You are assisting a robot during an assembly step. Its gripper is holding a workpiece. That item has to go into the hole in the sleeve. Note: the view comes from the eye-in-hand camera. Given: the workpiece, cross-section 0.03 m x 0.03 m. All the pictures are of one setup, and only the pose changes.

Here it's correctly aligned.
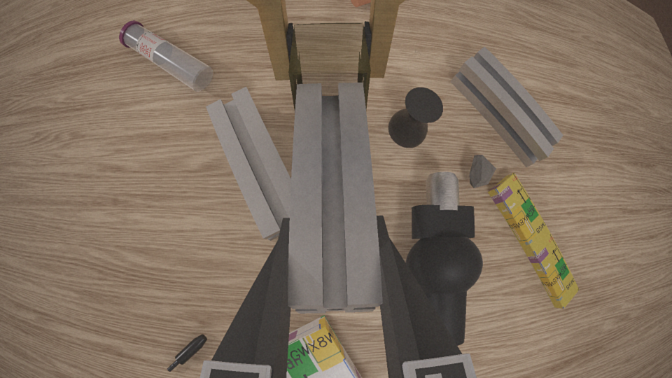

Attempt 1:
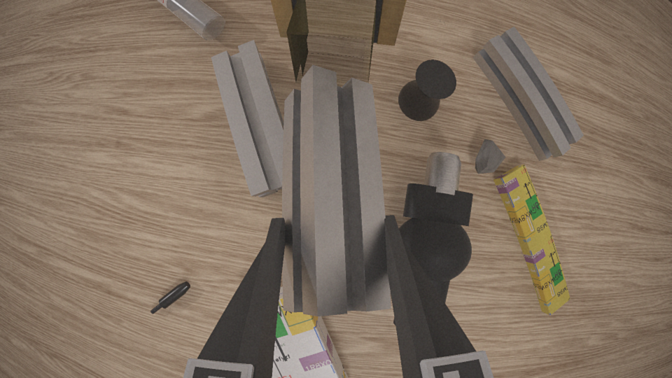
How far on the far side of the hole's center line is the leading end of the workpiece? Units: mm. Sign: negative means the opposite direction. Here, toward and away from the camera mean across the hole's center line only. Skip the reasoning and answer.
5.8
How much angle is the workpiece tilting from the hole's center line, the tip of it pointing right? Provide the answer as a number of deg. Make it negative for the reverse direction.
-9
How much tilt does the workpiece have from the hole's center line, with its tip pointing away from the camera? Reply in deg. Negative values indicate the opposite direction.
0
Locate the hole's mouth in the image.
[330, 62]
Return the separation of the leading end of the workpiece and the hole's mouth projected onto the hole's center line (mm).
13.9 mm

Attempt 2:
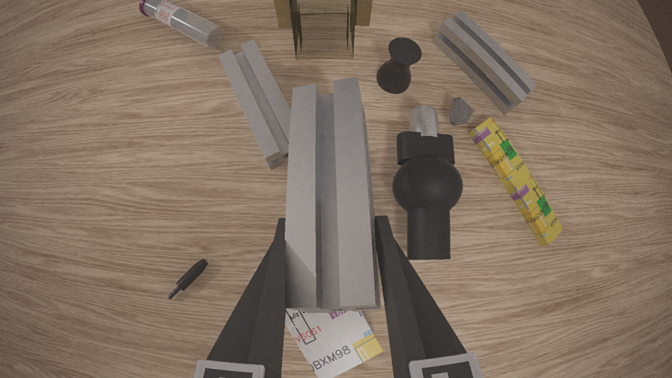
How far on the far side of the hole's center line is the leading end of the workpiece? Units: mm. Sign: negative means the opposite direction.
-1.6
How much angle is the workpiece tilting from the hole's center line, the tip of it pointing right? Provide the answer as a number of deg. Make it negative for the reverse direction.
0
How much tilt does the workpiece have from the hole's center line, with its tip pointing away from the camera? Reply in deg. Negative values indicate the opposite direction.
-1
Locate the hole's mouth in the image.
[323, 36]
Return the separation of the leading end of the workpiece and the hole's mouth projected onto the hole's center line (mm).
59.1 mm

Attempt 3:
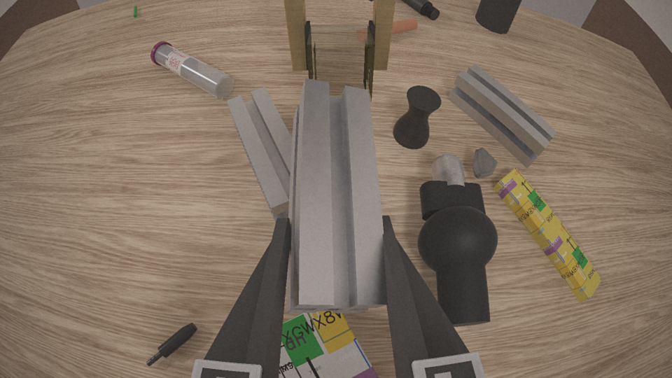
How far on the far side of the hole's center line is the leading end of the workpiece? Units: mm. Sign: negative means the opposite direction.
0.9
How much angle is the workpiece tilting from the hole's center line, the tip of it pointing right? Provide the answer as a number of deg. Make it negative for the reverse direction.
0
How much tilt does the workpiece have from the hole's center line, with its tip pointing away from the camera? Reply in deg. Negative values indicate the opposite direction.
-17
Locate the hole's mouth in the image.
[340, 74]
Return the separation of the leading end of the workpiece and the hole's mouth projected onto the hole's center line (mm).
33.9 mm

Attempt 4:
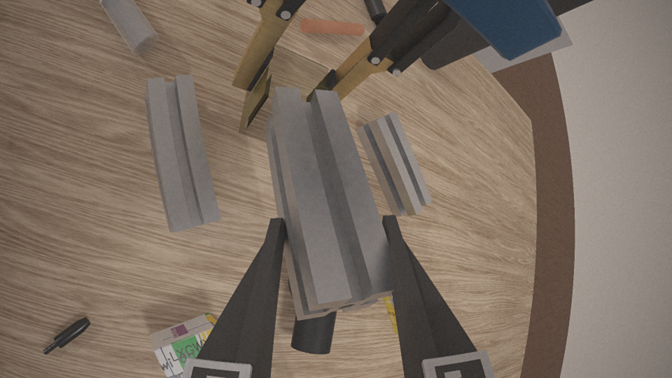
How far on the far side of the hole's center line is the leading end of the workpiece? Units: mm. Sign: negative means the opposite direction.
-17.9
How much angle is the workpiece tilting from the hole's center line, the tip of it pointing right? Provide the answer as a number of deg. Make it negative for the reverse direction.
-11
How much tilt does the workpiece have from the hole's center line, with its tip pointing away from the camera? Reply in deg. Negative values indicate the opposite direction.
5
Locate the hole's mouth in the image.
[281, 125]
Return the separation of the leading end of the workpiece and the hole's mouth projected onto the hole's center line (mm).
4.5 mm
